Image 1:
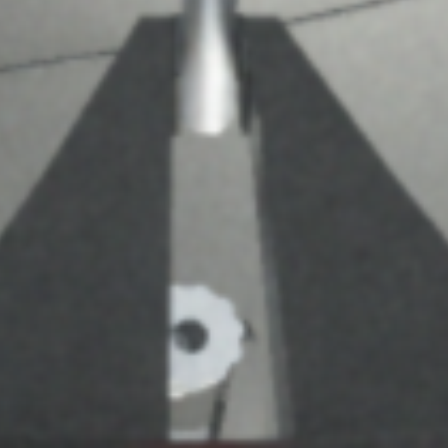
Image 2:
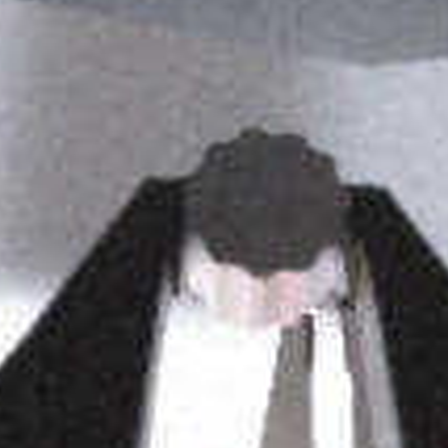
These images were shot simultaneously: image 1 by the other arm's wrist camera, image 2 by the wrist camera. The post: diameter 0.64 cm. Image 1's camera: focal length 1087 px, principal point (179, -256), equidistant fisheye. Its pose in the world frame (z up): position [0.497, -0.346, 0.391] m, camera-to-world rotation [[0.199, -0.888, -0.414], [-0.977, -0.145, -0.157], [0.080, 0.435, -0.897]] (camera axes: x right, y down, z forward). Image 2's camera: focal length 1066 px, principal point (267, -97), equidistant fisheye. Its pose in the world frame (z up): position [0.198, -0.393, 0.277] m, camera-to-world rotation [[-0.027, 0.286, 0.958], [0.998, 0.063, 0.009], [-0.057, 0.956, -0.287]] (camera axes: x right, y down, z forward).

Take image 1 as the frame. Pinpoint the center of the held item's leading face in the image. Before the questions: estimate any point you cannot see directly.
(190, 335)

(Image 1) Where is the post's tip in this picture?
(206, 118)

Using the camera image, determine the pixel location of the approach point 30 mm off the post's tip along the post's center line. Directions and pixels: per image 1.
(202, 235)

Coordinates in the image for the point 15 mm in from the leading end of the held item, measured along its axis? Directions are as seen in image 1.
(173, 347)

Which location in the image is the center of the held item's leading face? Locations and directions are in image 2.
(260, 262)

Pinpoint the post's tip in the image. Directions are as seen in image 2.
(317, 297)

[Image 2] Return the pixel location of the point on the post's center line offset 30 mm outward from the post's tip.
(292, 285)

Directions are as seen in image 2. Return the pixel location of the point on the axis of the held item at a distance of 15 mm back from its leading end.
(265, 214)

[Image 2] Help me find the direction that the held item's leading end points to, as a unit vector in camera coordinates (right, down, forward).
[-0.04, 0.66, 0.75]

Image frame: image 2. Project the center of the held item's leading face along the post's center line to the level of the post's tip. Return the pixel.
(325, 295)

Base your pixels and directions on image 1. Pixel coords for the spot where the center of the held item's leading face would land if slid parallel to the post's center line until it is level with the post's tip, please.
(194, 116)

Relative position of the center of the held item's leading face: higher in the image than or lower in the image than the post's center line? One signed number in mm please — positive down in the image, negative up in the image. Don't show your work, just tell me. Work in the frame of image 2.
-0.3

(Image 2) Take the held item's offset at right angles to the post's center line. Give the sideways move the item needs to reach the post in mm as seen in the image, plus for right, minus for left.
-1.5 mm

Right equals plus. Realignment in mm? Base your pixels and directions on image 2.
-1.5 mm

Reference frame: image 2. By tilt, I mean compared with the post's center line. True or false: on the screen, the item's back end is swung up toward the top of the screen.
True

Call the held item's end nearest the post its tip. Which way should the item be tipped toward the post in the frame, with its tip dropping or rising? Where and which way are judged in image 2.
rising

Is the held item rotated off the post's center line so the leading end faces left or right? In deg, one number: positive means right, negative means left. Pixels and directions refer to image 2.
-12.0

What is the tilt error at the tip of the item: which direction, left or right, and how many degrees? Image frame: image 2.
Left, 12.0°

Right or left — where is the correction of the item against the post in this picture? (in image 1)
Right

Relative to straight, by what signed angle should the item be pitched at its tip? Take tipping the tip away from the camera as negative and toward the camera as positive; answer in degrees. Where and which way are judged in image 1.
-16.2°

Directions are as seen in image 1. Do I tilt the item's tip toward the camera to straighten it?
No.
